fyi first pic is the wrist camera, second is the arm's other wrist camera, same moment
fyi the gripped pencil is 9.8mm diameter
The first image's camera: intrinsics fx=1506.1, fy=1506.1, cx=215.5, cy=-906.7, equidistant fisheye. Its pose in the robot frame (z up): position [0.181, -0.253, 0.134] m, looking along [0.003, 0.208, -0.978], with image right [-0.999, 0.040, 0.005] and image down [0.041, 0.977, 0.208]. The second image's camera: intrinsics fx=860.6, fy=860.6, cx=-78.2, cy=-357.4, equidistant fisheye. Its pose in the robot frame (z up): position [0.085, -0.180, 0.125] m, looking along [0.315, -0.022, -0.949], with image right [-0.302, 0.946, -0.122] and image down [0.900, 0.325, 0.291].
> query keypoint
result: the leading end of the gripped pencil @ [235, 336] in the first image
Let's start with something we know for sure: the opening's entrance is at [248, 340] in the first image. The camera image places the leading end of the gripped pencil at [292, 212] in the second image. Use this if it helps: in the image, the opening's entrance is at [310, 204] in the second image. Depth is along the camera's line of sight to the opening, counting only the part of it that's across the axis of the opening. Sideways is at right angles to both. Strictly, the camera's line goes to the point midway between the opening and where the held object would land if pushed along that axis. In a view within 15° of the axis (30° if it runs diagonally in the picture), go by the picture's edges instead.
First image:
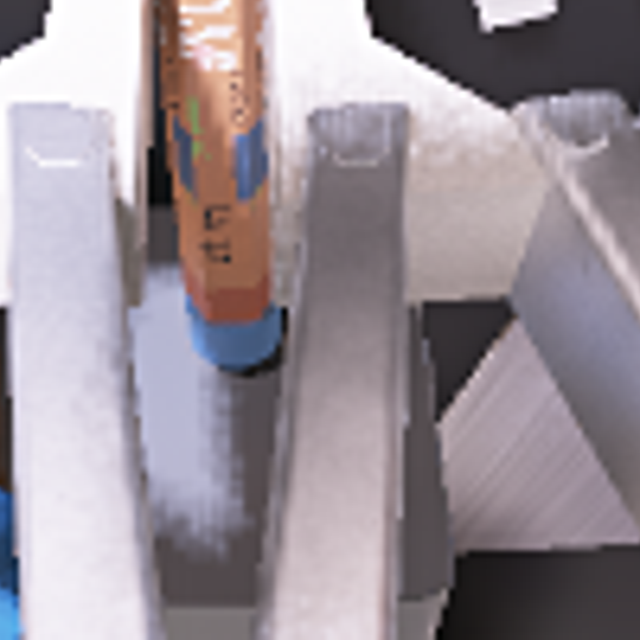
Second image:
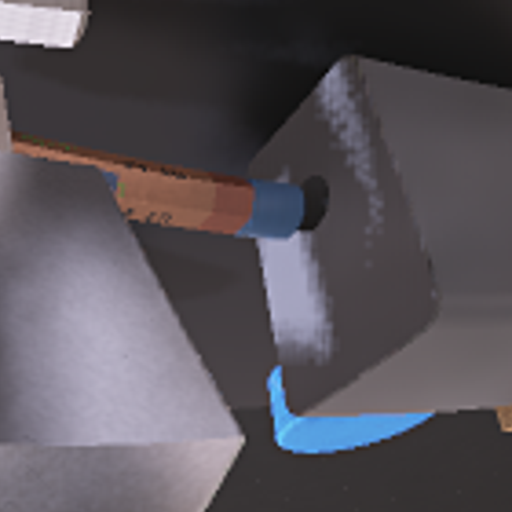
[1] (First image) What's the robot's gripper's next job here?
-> Swing the gripped pencil's rear end 3 degrees to the right, pivoting on its leading end. Move the gripped pencil 1.4 mm to the right and 1.4 mm further from the camera. Then guide it straight in.

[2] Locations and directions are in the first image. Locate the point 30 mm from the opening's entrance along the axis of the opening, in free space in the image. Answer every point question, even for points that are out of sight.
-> [253, 197]

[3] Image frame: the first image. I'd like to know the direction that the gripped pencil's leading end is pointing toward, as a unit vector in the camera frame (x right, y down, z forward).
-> [0.04, 0.98, 0.21]

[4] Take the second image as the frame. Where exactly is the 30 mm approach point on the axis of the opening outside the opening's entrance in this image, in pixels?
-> [156, 175]

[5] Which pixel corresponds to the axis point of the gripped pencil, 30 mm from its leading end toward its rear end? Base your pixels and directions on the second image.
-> [130, 187]

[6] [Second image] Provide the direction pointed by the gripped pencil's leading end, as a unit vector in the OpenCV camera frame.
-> [0.95, 0.32, -0.02]

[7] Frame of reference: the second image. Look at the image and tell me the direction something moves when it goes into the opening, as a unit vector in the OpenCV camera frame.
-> [0.93, 0.36, -0.01]

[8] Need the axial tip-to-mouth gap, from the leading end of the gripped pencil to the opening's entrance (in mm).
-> 3.0 mm

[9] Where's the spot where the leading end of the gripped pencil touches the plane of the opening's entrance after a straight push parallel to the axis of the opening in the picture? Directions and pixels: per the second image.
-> [306, 215]

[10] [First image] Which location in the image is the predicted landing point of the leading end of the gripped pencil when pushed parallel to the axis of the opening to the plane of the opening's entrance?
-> [235, 349]

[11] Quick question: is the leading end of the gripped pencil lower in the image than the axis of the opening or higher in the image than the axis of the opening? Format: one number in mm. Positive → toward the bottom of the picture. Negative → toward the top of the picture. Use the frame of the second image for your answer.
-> 2.0

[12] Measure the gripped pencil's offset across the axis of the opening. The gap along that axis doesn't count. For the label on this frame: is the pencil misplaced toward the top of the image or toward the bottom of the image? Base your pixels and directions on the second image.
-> Bottom
